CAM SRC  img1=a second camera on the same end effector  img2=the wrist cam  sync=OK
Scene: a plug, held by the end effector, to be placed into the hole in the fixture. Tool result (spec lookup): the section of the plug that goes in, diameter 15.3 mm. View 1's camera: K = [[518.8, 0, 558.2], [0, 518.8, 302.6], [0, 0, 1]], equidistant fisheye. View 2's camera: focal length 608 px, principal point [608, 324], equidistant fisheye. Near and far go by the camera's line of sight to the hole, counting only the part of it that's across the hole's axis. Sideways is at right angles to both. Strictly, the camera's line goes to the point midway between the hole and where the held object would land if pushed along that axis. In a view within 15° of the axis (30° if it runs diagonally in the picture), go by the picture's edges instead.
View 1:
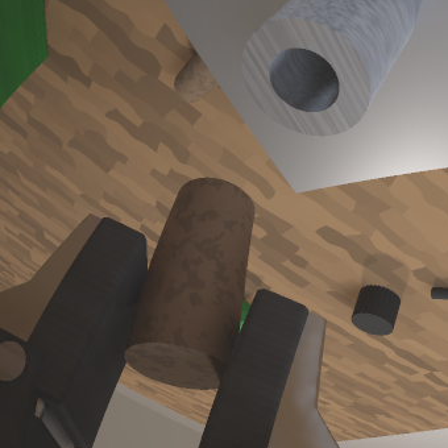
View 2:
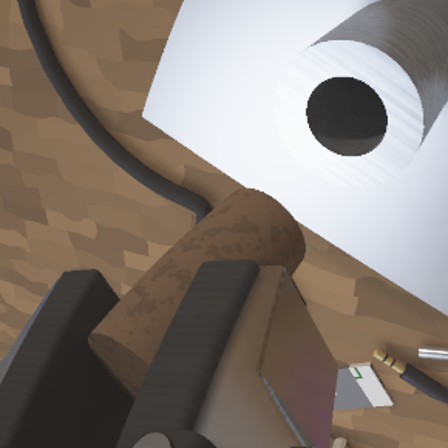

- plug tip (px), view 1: [215, 206]
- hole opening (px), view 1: [303, 81]
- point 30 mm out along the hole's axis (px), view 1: [233, 188]
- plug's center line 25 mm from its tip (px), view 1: [181, 352]
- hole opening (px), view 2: [345, 117]
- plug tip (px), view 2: [265, 229]
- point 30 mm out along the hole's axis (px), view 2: [273, 207]
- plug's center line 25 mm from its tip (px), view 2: [151, 369]
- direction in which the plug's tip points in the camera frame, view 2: [0.22, -0.71, 0.67]
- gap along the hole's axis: 0.035 m
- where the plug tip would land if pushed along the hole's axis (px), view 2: [351, 119]
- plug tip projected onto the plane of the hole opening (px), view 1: [300, 77]
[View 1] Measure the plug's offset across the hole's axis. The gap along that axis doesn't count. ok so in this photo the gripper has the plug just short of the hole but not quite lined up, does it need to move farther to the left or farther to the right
farther to the right
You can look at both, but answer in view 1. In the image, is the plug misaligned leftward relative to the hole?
Yes
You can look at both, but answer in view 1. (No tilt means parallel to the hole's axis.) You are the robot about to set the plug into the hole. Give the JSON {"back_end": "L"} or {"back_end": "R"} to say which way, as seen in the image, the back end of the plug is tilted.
{"back_end": "R"}
